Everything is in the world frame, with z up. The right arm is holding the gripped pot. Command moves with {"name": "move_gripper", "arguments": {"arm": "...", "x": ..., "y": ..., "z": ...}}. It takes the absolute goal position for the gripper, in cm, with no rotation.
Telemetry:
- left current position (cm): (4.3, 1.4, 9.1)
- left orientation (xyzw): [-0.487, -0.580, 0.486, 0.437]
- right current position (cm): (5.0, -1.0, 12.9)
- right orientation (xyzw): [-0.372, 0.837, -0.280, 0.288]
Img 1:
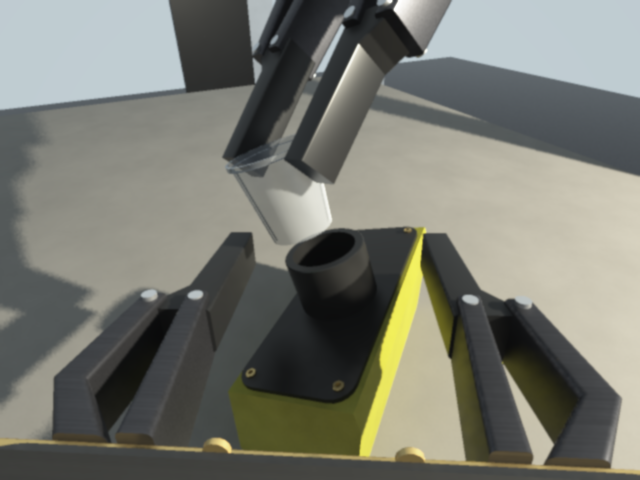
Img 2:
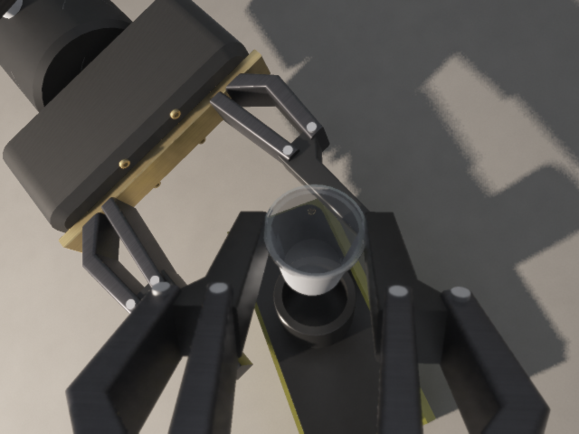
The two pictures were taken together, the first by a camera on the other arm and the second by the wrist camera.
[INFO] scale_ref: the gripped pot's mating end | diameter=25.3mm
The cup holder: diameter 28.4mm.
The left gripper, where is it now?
(4.3, 1.4, 9.1)
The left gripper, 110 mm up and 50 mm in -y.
{"name": "move_gripper", "arguments": {"arm": "left", "x": 4.3, "y": -3.6, "z": 20.1}}
